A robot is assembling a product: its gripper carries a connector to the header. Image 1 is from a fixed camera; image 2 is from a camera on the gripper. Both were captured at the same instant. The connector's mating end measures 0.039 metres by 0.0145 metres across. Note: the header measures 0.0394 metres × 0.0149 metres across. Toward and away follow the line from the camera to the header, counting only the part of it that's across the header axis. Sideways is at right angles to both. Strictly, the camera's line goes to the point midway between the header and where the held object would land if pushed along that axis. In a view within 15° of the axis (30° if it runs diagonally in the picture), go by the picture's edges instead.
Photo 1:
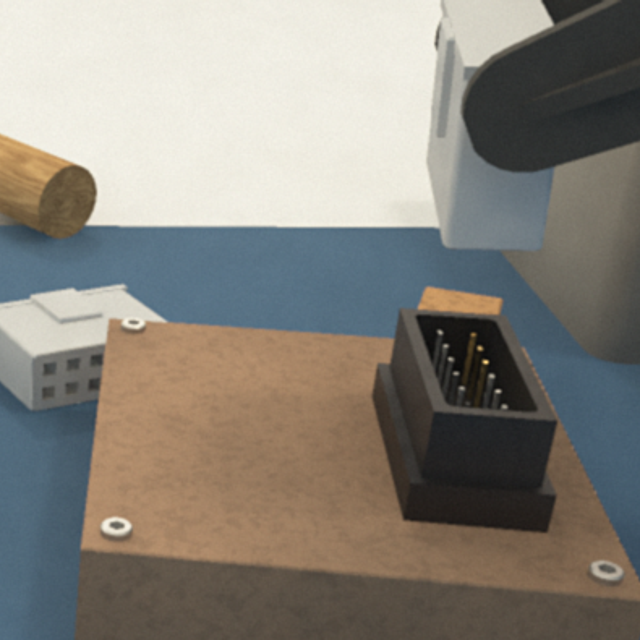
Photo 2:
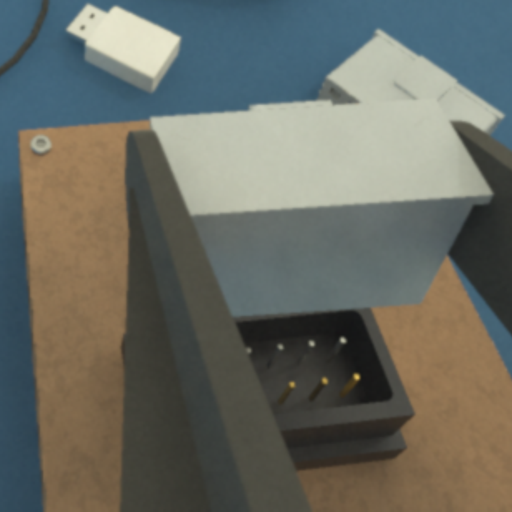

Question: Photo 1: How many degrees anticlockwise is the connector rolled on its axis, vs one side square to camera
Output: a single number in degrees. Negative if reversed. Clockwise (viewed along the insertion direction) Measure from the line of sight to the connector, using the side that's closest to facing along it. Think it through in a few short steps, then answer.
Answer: Across its bottom, its midline runs from (433, 202) to (526, 203)
Square to the camera, that would run from (433, 199) to (526, 206)
So it's rolled about 8° anticlockwise
Answer: 8
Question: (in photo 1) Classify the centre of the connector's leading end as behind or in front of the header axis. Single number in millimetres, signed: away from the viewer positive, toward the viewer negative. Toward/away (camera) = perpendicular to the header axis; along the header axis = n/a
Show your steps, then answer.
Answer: Photo 1: bottom at (479, 202), header at (472, 359)
Photo 2: bottom at (280, 265), header at (272, 364)
Let g be the gap along the axis, d the offset away from photo 1's camera, and s the offset to the right in photo 1
s ≈ -3.8 mm
In photo 1 it looks 25.6 mm out along the axis: 0.92 g + 0.39 d = 25.6
In photo 2 it looks -5.8 mm across the axis (right is positive): 0.82 d + 0.57 s = -5.8
Solving: g = 29.7 mm, d = -4.4 mm
Answer: -4.4
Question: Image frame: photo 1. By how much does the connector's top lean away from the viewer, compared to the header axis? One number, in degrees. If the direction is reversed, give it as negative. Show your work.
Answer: If it were straight, the connector would be seen about 73° from end-on
It's seen about 68° from end-on
Its top leans 73 - 68 = 5° toward the viewer, so its bottom points away from the viewer
Answer: -5
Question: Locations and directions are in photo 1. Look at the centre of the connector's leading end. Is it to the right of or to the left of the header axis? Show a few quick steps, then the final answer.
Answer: Bottom at (479, 202), header at (472, 359)
Gap along the axis ≈ 29.7 mm
Pushed straight in, it lands at (447, 366)
Its miss has a component of 23.1 px to the left
Scale that way ≈ 6.02 px/mm
Offset = 23.1 / 6.02 = 3.8 mm
Answer: Left
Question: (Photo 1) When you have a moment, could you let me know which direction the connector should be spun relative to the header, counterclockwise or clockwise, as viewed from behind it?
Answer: Counterclockwise
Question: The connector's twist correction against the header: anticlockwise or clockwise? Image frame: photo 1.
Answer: The twist correction is anticlockwise.
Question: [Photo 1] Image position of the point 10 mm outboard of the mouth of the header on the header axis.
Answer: (483, 307)
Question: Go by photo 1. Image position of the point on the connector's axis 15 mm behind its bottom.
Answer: (491, 114)
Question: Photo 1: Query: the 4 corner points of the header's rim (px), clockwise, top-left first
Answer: (413, 313), (495, 319), (540, 413), (446, 406)
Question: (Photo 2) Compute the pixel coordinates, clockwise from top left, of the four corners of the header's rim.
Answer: (155, 330), (359, 308), (396, 400), (174, 426)
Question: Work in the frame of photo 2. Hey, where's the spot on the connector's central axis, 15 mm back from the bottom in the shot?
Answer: (295, 212)
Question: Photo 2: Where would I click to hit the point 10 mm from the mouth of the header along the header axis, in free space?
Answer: (284, 343)
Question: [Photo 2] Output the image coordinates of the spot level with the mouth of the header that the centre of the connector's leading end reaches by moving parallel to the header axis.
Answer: (245, 337)
